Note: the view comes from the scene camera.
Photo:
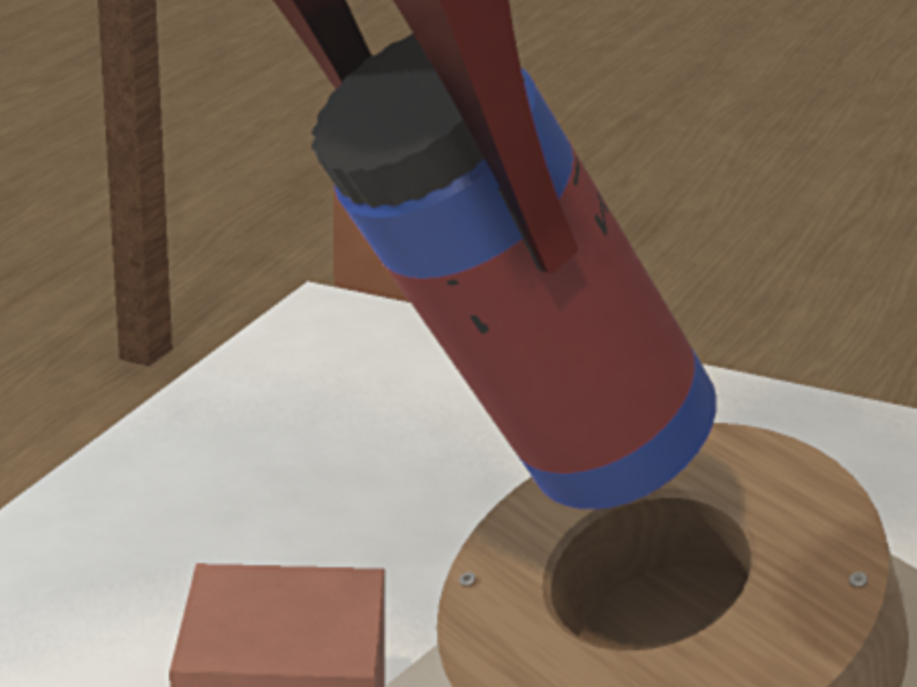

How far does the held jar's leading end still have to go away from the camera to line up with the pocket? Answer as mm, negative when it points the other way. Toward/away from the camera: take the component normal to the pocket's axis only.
-3.1
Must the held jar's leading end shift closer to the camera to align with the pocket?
yes
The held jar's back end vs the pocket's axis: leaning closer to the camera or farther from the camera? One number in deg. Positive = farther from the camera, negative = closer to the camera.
-0.2
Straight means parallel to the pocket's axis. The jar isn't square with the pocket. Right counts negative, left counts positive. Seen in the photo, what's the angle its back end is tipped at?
10.5°
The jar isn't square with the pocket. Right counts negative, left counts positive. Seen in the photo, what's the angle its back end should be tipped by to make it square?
-10.5°
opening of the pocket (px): (647, 566)
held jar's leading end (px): (625, 434)
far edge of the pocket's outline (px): (625, 500)
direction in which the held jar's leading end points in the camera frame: [0.49, 0.67, 0.55]
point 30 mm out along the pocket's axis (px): (622, 494)
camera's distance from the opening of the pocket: 60.3 cm
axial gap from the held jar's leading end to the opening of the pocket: 48.0 mm
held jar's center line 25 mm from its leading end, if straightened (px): (602, 368)
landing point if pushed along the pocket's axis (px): (666, 552)
